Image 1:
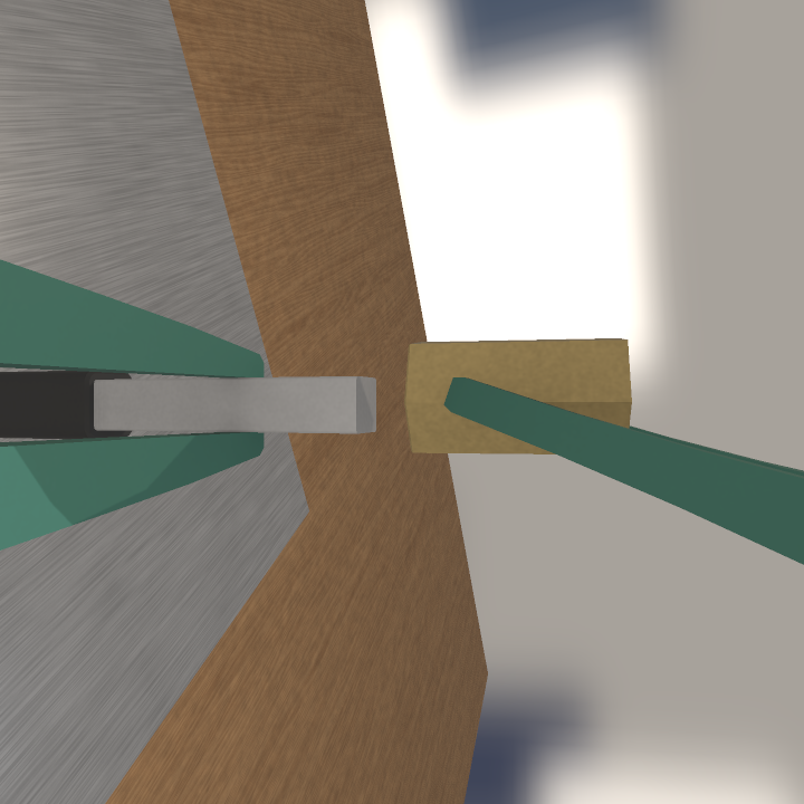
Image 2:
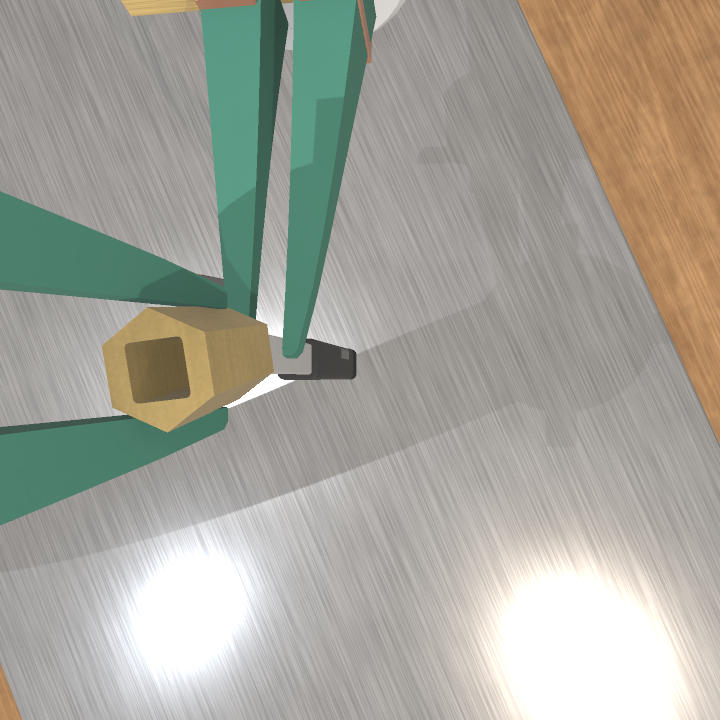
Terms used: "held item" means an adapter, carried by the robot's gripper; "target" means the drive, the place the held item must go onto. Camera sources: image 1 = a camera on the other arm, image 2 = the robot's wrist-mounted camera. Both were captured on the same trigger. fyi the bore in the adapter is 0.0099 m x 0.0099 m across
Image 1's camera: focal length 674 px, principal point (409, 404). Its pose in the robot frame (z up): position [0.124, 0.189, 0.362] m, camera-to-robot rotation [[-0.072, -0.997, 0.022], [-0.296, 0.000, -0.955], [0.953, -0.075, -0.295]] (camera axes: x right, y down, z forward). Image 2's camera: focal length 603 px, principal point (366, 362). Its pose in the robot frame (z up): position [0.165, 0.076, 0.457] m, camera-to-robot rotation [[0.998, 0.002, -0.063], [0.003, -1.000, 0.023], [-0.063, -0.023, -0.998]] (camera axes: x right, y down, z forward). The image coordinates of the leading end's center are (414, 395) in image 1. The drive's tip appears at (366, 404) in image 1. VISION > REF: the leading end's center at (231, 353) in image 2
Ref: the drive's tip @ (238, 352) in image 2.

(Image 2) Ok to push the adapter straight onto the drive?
No. Swing the adapter's back end 7° up in the image, pivoting on its leading end. Turn it 7° clockwise, as seen from its back end. Shift the adapter 1.6 mm farther from the camera. Then guide it straight on.
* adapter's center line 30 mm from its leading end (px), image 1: (600, 394)
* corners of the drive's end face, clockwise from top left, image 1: (356, 375), (376, 378), (376, 431), (356, 433)
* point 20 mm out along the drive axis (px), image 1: (482, 404)
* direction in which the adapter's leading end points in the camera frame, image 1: [-0.98, 0.00, 0.18]
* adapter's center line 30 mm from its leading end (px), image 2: (167, 368)
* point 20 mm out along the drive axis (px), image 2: (202, 348)
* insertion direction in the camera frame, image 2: [0.14, 0.02, 0.99]
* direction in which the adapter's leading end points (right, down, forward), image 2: [0.13, -0.10, 0.99]
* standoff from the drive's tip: 8.4 mm
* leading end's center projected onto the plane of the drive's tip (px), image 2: (245, 354)
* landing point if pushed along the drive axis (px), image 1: (367, 395)
